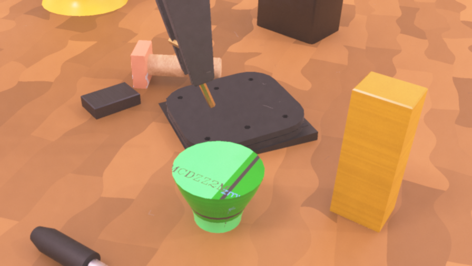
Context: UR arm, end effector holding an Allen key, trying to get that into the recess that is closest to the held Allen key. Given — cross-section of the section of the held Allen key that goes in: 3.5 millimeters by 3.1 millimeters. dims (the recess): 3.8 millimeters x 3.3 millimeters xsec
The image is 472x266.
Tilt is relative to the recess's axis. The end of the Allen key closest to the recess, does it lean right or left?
It leans right.

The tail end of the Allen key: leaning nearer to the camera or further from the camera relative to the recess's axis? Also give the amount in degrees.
Nearer, 4°

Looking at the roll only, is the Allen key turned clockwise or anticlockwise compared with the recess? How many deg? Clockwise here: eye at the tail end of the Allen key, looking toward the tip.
Hard to tell from this view: probably between 5° clockwise and 55° anticlockwise. I'd look again from closer, or from another side.

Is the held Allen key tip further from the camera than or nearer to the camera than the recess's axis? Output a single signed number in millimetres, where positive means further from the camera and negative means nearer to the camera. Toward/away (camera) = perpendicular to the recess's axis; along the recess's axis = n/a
1.3
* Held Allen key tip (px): (212, 105)
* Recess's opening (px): (207, 138)
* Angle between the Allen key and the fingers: 11°
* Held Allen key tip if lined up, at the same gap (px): (204, 107)
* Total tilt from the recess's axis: 17°
